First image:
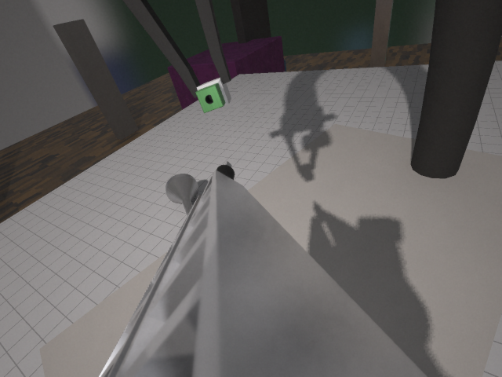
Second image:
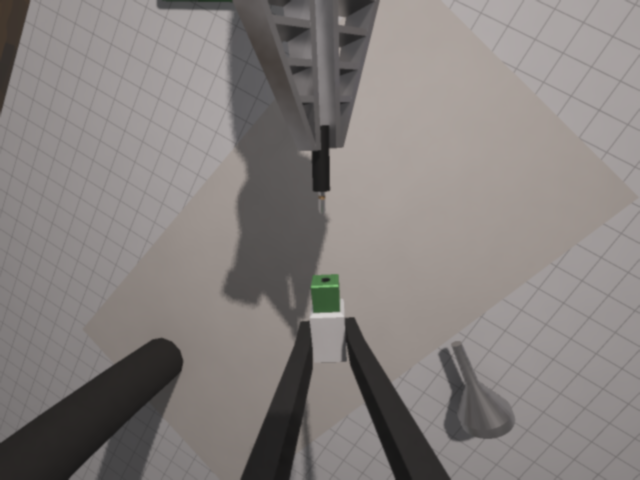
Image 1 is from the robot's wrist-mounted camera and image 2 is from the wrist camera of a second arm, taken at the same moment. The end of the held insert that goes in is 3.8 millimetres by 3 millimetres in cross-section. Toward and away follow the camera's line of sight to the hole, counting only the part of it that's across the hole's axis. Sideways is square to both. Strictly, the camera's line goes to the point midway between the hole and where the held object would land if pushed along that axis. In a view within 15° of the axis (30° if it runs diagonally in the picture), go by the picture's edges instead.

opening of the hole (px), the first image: (209, 99)
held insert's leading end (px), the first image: (228, 163)
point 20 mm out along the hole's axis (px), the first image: (203, 105)
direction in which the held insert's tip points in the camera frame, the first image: [0.05, -0.48, 0.88]
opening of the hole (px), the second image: (325, 279)
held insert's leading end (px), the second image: (322, 214)
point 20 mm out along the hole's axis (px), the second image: (321, 236)
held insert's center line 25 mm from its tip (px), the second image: (320, 163)
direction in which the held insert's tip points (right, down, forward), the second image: [0.03, 0.95, 0.32]
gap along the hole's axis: 22 mm
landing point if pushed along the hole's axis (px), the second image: (325, 254)
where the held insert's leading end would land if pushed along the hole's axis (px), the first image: (231, 149)
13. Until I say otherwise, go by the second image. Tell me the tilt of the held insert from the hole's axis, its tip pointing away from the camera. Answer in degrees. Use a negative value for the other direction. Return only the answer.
0.1
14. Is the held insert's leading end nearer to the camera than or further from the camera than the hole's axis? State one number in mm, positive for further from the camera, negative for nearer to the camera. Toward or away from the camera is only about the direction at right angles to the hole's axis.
31
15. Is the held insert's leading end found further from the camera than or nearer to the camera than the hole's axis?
further
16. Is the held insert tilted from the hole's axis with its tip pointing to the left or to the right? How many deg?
left, 3.0 deg
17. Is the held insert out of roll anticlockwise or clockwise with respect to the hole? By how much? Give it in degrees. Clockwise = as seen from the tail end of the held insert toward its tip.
Hard to tell from this view: somewhere between 15.0 deg anticlockwise and 46.0 deg anticlockwise. I'd look again from closer, or from another side.
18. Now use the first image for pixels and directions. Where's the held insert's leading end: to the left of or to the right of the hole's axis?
right
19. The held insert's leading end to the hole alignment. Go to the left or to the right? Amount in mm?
left, 22 mm
